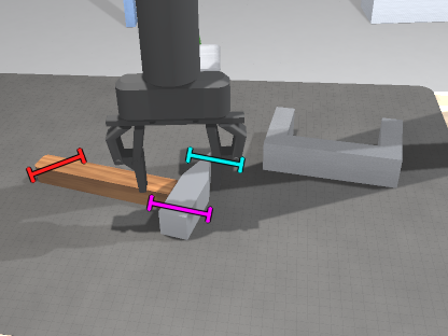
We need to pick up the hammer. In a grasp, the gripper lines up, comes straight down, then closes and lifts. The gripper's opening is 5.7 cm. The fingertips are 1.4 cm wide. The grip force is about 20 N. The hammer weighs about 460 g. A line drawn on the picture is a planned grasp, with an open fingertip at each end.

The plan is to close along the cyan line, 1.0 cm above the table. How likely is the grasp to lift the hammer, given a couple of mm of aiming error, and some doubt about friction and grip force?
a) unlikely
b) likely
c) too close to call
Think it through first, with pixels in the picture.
Open fingertips: (189, 154) and (241, 164)
Way in: clear.
Between the pads: nothing. They close 0.4 cm to the side of it.
Answer: a
